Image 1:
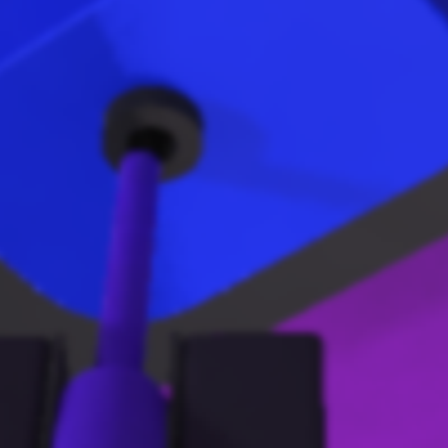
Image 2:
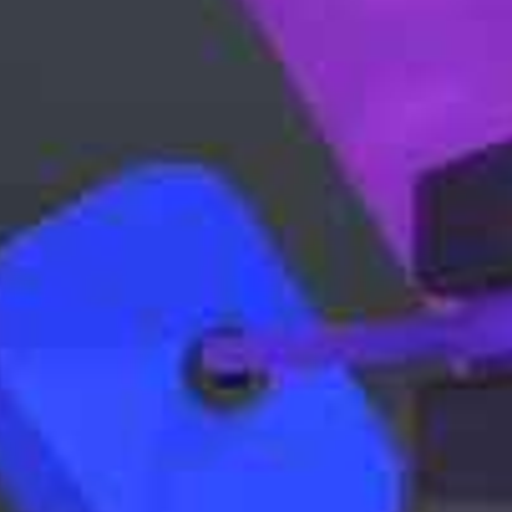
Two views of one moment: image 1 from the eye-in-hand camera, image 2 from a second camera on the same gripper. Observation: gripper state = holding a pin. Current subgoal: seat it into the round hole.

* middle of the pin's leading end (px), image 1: x=140, y=169
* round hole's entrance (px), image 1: x=151, y=145
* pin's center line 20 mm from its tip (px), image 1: x=130, y=263
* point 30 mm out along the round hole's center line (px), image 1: x=135, y=357
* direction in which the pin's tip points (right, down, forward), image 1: [-0.04, -0.41, 0.91]
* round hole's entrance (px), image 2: x=233, y=368
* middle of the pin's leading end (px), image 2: x=215, y=356
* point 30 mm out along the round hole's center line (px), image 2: x=345, y=345
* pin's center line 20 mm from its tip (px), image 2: x=322, y=347
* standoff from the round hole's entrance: 1 mm
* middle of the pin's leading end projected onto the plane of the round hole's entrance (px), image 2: x=213, y=357
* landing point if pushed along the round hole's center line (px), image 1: x=141, y=165
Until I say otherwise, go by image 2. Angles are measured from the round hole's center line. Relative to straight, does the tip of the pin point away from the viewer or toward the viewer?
toward
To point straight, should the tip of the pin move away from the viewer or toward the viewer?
away
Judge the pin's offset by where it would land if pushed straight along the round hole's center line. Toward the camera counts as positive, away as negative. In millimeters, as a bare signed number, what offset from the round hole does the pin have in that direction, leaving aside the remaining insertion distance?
2
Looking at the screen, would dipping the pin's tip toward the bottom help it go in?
Yes
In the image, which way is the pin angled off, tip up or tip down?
Tip up
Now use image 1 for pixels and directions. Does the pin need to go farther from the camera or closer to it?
Closer to the camera, by 3 mm.
